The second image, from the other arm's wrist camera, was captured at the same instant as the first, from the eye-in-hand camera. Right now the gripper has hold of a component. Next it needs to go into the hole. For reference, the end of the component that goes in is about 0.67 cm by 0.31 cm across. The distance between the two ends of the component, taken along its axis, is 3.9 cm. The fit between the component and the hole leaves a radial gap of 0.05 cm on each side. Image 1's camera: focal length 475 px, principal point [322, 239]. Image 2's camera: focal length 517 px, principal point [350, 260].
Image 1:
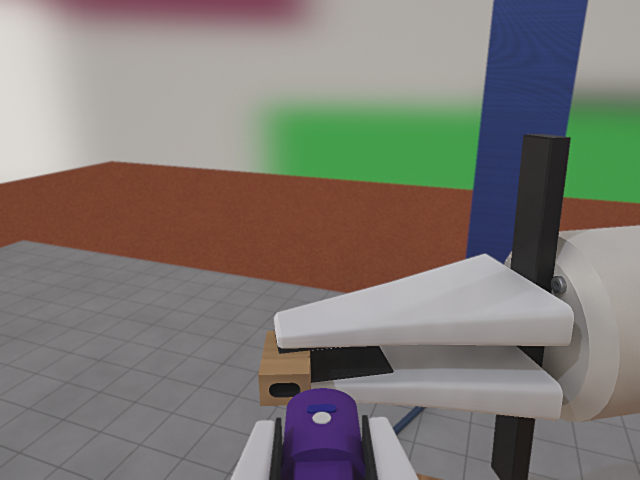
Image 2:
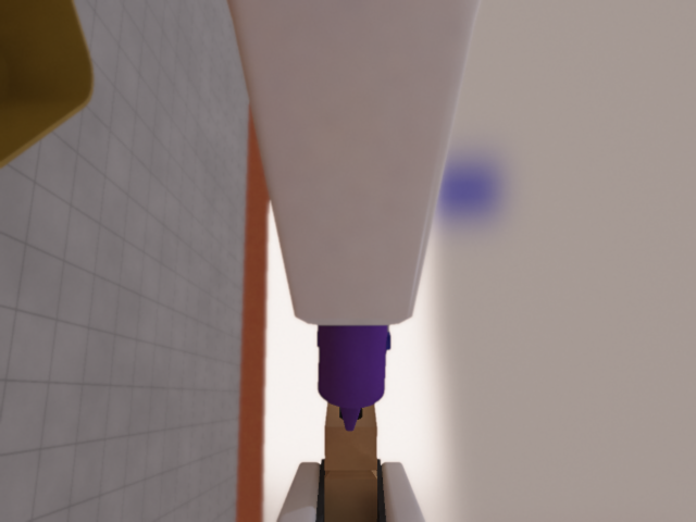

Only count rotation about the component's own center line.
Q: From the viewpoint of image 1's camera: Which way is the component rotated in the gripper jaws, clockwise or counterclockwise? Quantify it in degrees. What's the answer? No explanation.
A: 0 deg
